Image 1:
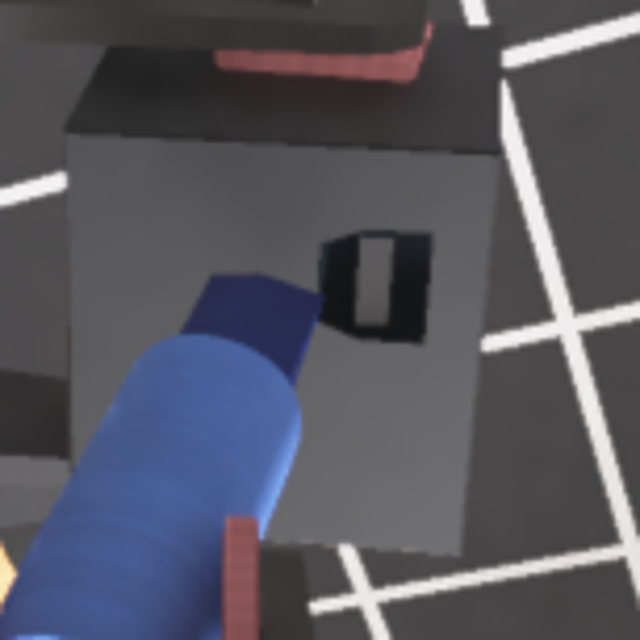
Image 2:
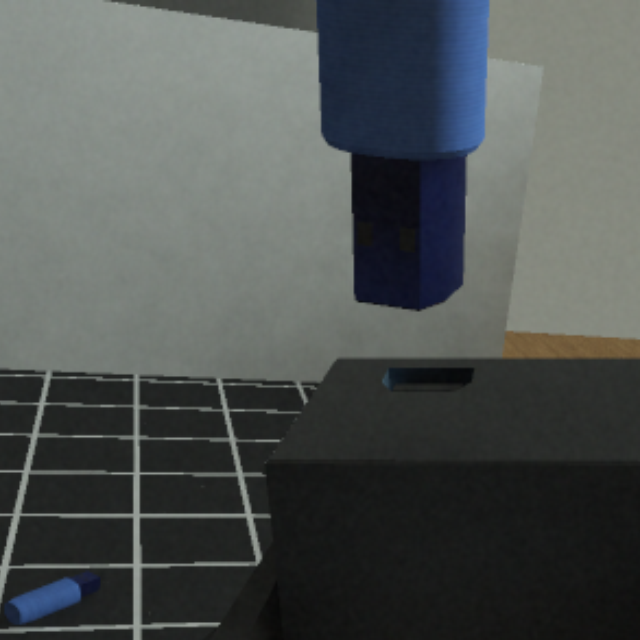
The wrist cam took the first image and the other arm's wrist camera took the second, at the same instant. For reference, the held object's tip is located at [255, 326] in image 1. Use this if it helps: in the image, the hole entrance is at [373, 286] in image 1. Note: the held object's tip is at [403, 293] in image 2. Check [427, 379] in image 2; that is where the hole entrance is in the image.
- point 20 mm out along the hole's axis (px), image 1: [353, 423]
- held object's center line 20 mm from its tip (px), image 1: [175, 492]
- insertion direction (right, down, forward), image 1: [0.18, -0.52, 0.84]
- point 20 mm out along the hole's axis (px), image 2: [418, 152]
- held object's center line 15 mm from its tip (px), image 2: [403, 102]
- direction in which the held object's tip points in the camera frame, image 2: [-0.05, 0.86, 0.52]
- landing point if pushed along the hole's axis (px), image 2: [408, 402]
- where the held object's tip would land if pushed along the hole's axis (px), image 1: [269, 267]
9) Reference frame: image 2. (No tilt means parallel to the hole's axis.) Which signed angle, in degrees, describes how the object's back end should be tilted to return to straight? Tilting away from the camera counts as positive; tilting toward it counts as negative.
+7°
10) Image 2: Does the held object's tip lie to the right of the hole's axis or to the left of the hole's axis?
left
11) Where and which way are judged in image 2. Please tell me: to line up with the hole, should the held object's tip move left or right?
right
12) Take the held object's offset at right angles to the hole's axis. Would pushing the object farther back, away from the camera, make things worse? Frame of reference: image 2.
No
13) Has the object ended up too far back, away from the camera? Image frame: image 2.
No
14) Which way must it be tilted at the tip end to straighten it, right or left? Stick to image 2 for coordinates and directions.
right
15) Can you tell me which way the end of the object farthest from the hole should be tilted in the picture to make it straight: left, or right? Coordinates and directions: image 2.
Left
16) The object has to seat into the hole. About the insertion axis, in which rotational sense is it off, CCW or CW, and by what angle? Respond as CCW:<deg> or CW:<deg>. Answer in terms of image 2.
CW:14
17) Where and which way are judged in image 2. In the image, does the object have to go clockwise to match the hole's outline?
No.
